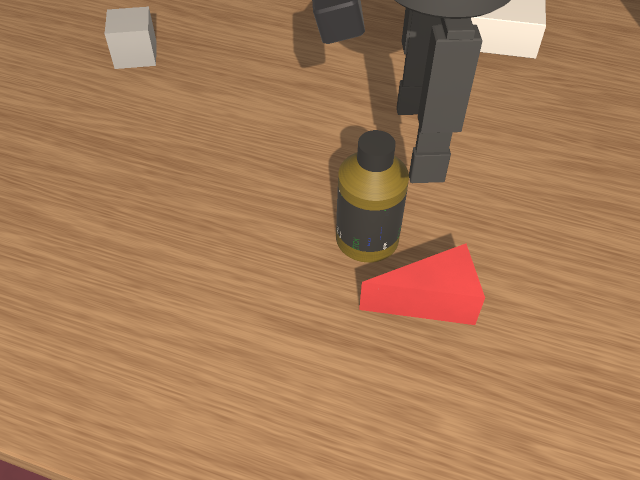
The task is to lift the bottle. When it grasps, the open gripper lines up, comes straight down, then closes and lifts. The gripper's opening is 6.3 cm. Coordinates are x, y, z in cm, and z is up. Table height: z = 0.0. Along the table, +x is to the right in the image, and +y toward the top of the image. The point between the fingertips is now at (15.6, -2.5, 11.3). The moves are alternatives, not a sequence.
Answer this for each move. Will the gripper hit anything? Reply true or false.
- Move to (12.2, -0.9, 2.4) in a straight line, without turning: true
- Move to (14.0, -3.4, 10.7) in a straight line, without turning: false
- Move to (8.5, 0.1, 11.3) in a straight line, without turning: false
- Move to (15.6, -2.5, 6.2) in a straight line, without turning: false
